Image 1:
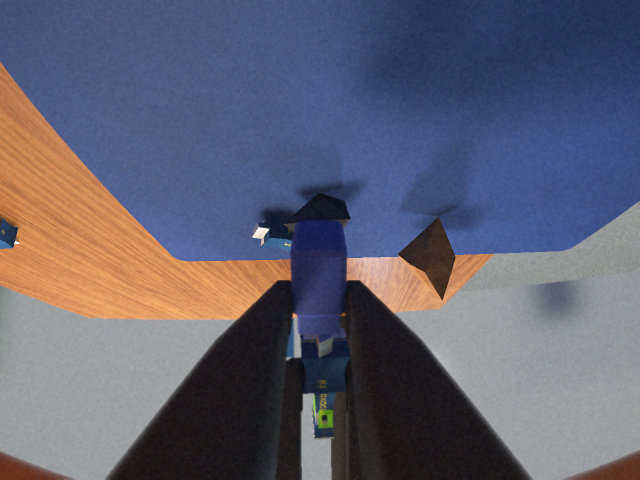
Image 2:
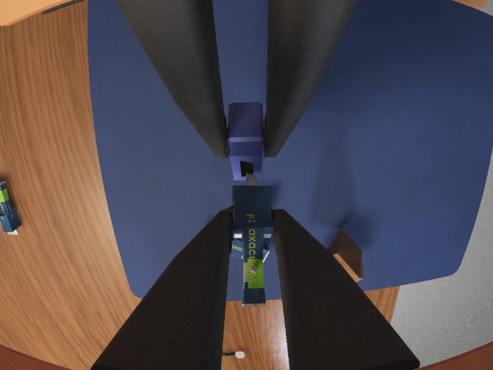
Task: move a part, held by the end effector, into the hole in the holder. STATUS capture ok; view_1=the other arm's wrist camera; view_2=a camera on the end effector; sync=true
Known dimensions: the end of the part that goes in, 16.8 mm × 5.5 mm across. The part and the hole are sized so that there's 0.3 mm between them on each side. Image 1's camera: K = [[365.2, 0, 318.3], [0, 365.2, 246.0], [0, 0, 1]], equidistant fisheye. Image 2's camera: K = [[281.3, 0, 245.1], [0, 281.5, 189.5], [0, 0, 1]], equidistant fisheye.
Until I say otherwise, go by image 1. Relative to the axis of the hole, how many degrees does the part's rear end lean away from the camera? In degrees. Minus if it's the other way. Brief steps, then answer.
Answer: Tip at (324, 329)
50 mm back along its center line: (322, 414)
If it were straight, that would be at (323, 413)
The difference has a component of 0.7 px closer to the camera
At about 1.62 px/mm, that's 0.7 / 1.62 = 0.4 mm
Its rear end leans asin(0.4 / 50) = 0° that way
Final answer: 0
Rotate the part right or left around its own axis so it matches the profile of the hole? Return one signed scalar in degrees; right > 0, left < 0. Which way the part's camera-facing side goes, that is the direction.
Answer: -4
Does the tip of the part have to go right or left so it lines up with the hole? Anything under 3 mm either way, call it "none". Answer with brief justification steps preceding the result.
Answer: Tip at (324, 329), hole at (318, 313)
Gap along the axis ≈ 6.9 mm
Pushed straight in, it lands at (324, 314)
Its miss has a component of 5.4 px right
Scale that way ≈ 2.71 px/mm
Offset = 5.4 / 2.71 = 2.0 mm
Final answer: none
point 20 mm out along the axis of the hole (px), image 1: (318, 353)
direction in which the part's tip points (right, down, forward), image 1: [0.00, -0.92, -0.40]
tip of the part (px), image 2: (251, 180)
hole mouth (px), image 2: (246, 169)
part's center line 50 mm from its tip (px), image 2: (253, 288)
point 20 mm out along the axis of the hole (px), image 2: (247, 207)
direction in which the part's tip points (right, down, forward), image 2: [-0.01, -0.92, 0.40]
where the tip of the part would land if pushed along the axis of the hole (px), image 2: (251, 168)
